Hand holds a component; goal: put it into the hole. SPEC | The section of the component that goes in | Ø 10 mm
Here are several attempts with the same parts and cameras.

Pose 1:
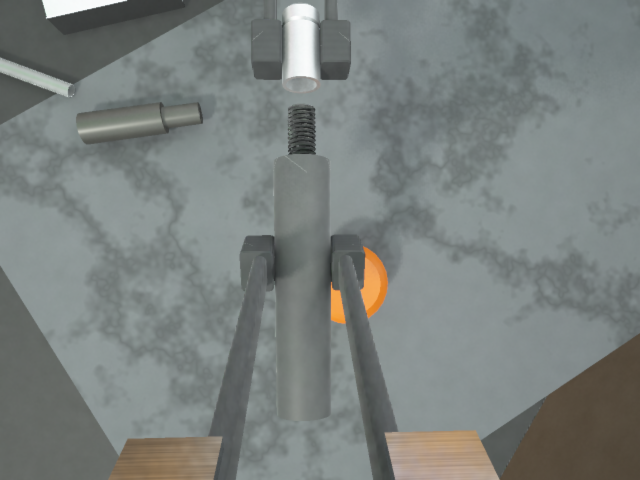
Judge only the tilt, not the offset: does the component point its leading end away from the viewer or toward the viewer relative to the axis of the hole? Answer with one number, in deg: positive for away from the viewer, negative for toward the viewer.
0
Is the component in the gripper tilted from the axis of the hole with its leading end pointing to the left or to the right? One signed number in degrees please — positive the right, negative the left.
0
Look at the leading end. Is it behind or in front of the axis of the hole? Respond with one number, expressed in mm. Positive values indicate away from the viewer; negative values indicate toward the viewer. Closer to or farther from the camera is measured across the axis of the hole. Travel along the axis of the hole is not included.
0.0
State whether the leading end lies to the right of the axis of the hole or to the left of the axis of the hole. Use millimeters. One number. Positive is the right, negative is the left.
0.0
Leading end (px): (301, 108)

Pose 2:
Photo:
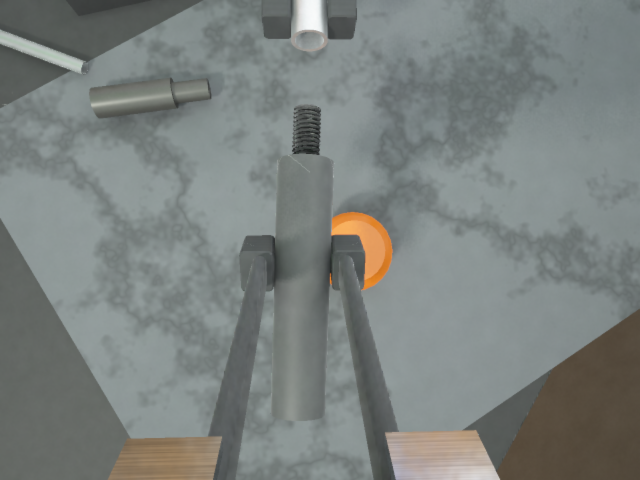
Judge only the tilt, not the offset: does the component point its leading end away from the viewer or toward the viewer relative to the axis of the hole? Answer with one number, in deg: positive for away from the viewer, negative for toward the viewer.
-2
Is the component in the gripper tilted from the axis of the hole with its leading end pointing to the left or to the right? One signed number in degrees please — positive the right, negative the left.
+2
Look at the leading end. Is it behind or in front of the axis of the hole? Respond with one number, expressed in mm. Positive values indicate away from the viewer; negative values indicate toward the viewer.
-3.2
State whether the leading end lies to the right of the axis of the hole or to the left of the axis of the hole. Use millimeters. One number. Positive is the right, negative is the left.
-1.0
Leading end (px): (307, 109)
